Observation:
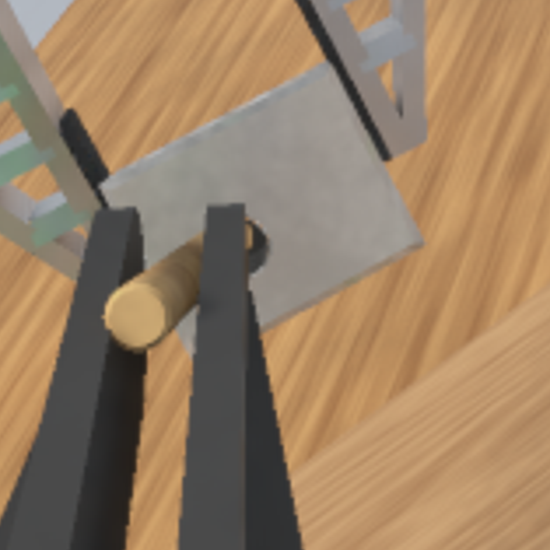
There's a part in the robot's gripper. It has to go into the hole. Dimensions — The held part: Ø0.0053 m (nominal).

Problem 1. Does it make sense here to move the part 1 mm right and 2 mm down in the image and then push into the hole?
Not yet. Swing the part's rear end 4° right, pivoting on its tip. Then make that move, and slide it straight in.

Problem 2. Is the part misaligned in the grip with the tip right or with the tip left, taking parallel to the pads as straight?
right

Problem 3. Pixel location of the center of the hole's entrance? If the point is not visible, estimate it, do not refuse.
(239, 248)

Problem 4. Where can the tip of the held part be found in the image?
(231, 237)

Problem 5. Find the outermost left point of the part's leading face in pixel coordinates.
(213, 237)

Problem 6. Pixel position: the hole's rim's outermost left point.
(210, 248)

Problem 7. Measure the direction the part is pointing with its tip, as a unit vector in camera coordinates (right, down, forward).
[0.00, 0.05, 1.00]

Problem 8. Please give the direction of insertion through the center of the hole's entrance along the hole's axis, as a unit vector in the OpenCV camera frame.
[-0.07, 0.02, 1.00]

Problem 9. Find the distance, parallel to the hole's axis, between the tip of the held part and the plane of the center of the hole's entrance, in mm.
Can't tell exactly when looking along the axis: roughly 0 to 19 mm. A look from the side would help.

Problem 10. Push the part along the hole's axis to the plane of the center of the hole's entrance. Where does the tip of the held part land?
(232, 234)

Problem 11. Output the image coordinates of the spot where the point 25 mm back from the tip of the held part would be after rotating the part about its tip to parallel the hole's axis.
(223, 265)

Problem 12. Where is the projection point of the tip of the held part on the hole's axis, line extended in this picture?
(239, 251)
